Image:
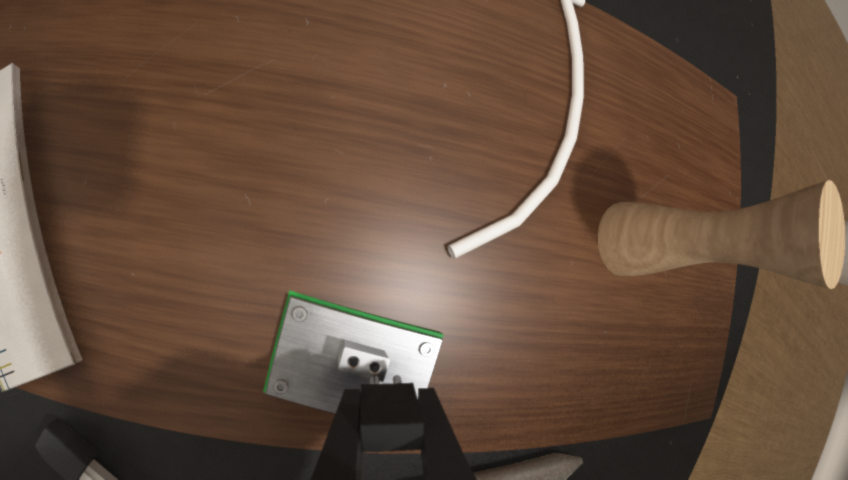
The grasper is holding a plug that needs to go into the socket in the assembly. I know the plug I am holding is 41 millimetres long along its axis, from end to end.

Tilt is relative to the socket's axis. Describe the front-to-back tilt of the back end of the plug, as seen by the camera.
Leaning away from the camera
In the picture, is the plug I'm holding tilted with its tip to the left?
No
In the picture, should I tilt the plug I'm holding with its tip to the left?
Yes
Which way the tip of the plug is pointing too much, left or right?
It points too much to the right.
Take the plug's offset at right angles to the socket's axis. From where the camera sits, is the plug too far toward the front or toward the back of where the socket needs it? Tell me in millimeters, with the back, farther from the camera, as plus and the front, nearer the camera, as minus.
+7.0 mm
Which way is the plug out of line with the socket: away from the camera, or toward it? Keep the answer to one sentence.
It is out of line away from the camera.
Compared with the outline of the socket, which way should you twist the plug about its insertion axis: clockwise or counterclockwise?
Twist it clockwise.
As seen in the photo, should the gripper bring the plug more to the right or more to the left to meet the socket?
It should bring it more to the left.
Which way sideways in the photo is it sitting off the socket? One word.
right
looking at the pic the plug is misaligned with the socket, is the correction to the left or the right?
to the left
